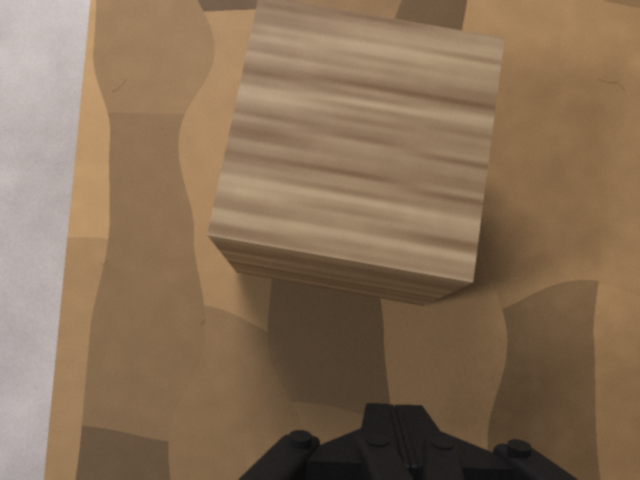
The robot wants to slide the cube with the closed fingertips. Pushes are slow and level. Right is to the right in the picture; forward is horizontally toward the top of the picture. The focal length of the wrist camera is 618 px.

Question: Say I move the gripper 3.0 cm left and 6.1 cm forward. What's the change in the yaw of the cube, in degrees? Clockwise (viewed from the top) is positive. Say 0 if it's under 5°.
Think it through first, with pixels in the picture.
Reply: The push goes from (391, 437) to (266, 185).
In the picture, it goes mostly up.
The center of mass is at (351, 171). Projected to the push's height, it's at (356, 150).
The push's line passes left of the center of mass.
Pushing up, left of the center of mass, turns it clockwise.
Answer: 23

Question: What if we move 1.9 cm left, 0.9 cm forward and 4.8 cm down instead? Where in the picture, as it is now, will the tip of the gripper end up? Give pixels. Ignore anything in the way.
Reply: (309, 387)

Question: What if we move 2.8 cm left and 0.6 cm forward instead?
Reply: (273, 413)

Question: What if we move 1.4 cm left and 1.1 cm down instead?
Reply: (330, 432)

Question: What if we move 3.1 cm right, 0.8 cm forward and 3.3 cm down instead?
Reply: (483, 393)

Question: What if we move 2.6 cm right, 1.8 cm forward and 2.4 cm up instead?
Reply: (533, 360)
